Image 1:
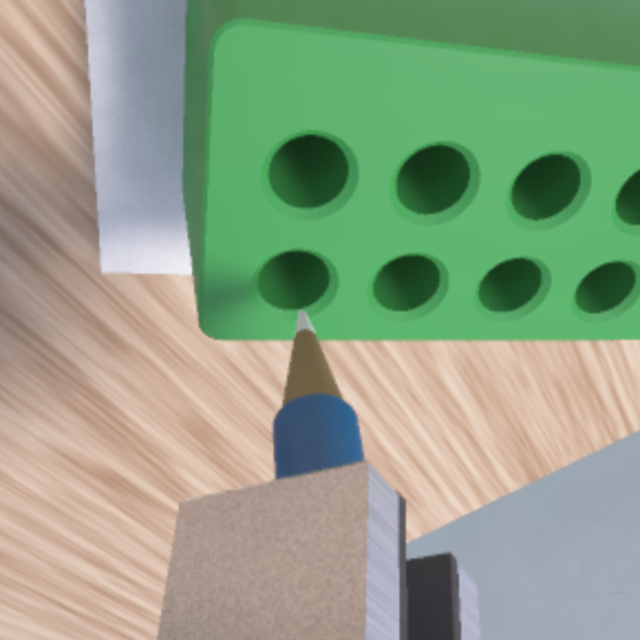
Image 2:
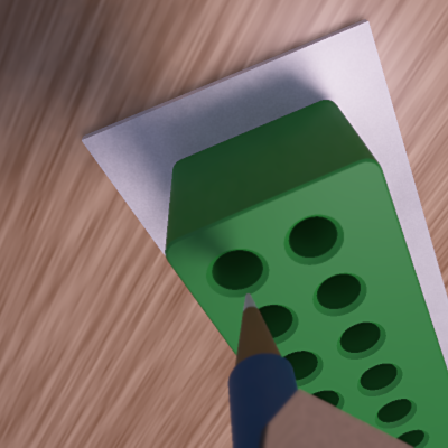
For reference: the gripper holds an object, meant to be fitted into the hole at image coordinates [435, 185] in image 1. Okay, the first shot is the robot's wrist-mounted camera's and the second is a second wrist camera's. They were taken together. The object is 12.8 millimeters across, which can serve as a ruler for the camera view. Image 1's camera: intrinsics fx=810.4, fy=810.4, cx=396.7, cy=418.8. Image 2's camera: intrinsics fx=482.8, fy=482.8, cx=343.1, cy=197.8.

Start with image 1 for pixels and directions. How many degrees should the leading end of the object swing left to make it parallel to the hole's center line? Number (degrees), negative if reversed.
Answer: 4
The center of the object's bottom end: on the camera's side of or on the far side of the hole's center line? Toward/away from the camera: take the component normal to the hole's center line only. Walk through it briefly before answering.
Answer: Image 1: leading end at [302, 313], hole at [435, 185]
Image 2: leading end at [248, 295], hole at [340, 295]
Let g be the gap along the axis, d the offset away from image 1's camera, and s the offset to the right in image 1
s ≈ -29.5 mm
In image 1 it looks 7.8 mm out along the axis: 0.57 g + 0.81 d + 0.14 s = 7.8
In image 2 it looks -21.4 mm across the axis (right is positive): -0.86 d + 0.51 s = -21.4
Solving: g = 10.4 mm, d = 7.4 mm
Answer: Far side
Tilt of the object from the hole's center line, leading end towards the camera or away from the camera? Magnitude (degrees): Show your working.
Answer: If it were straight, the object would be seen about 40° from end-on
It's seen about 36° from end-on
Its tail end leans 40 - 36 = 4° towards the camera, so its leading end points away from the camera
Answer: 4° away
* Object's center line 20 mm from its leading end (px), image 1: [311, 388]
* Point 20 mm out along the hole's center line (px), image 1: [469, 251]
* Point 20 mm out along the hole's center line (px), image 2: [359, 345]
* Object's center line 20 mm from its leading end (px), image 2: [256, 349]
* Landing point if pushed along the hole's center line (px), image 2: [244, 268]
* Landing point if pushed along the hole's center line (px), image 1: [292, 276]
